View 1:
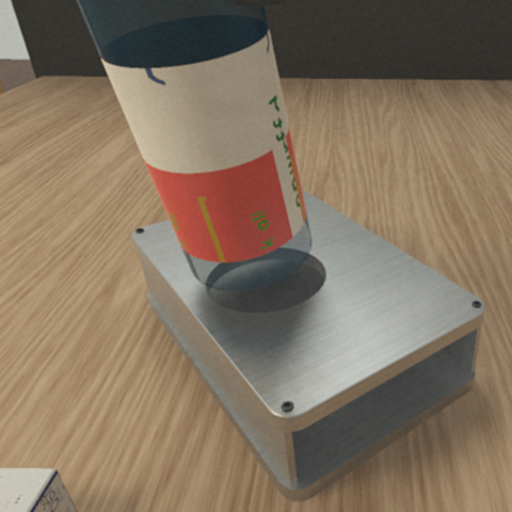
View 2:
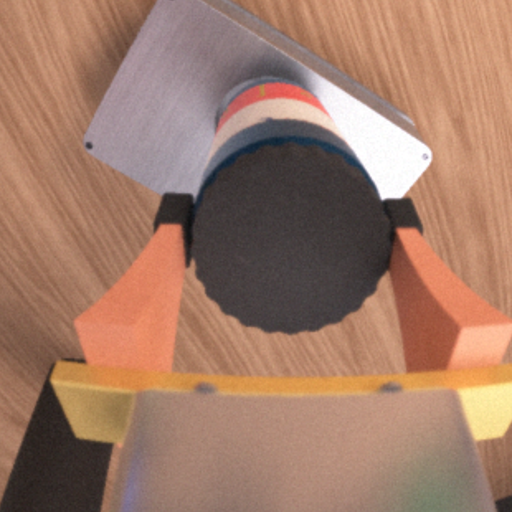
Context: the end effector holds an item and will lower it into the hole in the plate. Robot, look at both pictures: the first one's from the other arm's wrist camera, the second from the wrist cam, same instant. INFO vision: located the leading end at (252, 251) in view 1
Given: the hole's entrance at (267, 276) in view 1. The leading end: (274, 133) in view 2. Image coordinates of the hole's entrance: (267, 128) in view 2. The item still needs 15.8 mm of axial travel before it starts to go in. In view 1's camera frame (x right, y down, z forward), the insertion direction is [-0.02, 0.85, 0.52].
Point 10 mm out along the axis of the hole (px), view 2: (267, 135)
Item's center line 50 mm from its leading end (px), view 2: (278, 161)
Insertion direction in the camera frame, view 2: [-0.04, -0.40, 0.92]
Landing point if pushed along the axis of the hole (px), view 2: (274, 121)
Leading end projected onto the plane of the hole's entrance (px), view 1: (256, 279)
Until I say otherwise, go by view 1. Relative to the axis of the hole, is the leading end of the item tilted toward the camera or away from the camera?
Away
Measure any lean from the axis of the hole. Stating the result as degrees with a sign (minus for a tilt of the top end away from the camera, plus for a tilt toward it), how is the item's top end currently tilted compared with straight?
+7.3°
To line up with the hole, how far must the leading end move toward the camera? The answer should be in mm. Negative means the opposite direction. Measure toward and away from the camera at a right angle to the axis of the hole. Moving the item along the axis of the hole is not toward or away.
-1
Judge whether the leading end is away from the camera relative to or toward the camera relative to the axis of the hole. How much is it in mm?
Toward, 1 mm
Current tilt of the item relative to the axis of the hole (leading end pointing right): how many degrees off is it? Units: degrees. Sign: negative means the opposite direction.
7.2
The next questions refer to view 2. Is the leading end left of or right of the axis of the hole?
Right
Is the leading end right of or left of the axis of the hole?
Right
